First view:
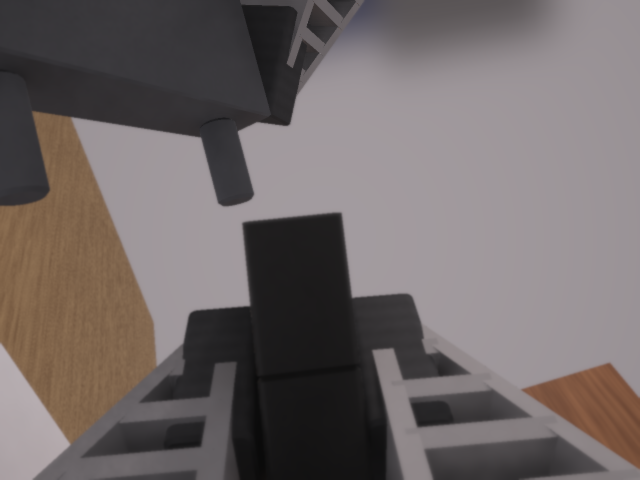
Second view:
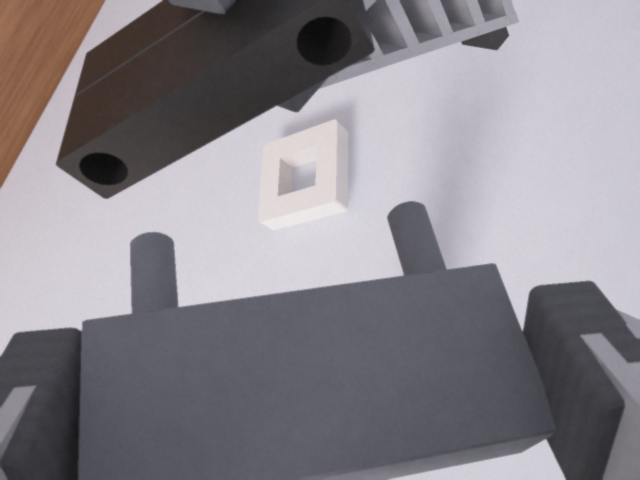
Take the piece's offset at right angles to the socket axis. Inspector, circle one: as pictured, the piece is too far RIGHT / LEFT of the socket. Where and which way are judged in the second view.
Right
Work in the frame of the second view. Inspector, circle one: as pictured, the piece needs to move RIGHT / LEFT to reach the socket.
Left
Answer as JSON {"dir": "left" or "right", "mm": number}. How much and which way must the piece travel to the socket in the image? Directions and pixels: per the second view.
{"dir": "left", "mm": 12.8}
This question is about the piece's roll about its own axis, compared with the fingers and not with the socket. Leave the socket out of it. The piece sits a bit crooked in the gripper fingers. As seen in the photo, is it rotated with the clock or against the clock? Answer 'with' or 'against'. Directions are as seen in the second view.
with
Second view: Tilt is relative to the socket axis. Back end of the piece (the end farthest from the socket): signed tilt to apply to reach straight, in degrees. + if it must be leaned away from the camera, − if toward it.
-6.1°
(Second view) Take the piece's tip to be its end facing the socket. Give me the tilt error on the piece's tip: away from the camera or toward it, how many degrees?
Toward the camera, 6.1°
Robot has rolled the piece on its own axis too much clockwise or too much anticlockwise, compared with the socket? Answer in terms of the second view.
clockwise
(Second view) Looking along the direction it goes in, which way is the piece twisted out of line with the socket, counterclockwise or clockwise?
It's twisted 34.3° clockwise out of line.
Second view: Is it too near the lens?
No
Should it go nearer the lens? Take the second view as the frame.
Yes
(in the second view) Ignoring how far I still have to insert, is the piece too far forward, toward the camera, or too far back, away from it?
It's too far back.
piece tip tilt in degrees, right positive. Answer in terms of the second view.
-6.6
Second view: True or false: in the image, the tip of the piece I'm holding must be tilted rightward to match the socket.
True
